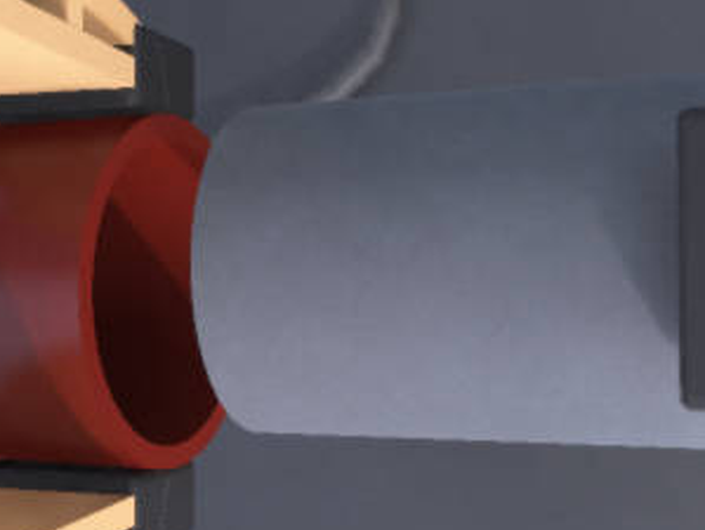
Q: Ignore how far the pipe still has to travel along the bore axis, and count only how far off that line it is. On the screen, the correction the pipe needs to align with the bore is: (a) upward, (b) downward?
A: (b) downward

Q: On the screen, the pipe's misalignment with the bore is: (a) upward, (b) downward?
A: (a) upward

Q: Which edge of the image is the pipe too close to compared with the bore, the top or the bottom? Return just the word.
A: top

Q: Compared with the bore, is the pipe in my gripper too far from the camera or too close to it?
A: It's too close to the camera.

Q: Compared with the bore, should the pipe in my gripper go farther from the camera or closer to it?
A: It should go farther from the camera.

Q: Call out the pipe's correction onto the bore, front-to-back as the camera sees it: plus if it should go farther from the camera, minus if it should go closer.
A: +3.3 mm
